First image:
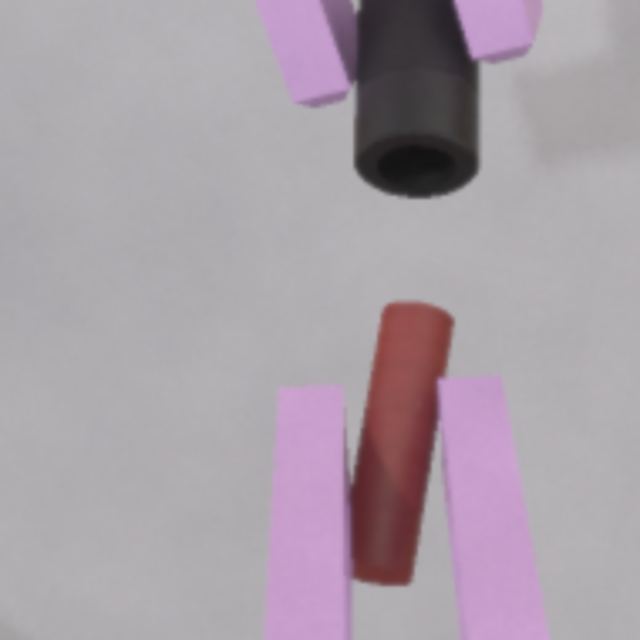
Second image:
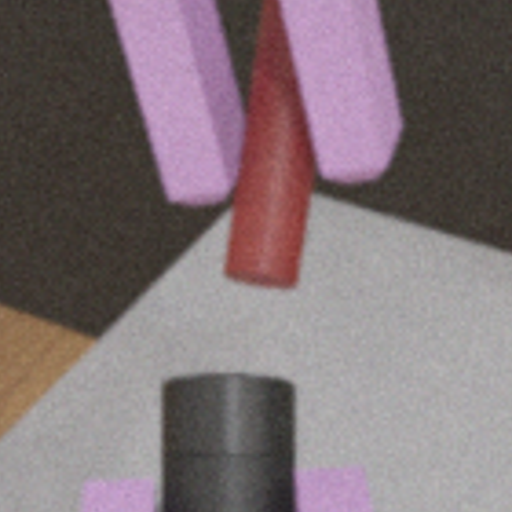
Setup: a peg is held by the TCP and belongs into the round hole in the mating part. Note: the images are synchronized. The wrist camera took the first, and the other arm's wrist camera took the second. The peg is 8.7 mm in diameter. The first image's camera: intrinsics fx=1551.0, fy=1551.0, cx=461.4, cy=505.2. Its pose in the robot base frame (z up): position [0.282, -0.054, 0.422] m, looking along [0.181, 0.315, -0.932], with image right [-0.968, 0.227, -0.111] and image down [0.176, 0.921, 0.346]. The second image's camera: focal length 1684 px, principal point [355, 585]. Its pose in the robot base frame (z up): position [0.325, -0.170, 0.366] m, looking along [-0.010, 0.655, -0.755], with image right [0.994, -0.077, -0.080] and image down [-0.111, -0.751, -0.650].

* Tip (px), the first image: [418, 316]
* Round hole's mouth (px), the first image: [416, 167]
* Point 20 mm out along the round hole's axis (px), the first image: [414, 326]
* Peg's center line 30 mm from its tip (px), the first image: [376, 560]
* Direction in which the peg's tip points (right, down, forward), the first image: [0.15, -0.95, 0.29]
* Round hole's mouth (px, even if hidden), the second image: [228, 382]
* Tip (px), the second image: [260, 280]
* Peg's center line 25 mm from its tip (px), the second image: [292, 63]
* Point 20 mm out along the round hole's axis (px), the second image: [228, 195]
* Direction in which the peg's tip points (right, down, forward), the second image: [-0.15, 0.99, -0.02]
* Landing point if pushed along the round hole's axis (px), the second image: [260, 396]
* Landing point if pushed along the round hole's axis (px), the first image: [419, 218]
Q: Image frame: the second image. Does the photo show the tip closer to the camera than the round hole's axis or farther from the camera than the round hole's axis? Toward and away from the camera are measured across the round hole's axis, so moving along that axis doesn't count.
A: Farther
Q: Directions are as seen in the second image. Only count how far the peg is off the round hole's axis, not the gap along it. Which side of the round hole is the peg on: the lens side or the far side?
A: the far side
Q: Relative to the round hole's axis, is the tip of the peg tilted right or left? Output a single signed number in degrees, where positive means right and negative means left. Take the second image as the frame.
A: -8.4
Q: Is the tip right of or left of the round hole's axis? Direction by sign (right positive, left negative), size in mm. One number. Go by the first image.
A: 0.4
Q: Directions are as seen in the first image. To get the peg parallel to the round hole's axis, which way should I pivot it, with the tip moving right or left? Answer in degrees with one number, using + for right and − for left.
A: -8.1
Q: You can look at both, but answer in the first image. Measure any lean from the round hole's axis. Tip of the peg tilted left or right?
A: Right
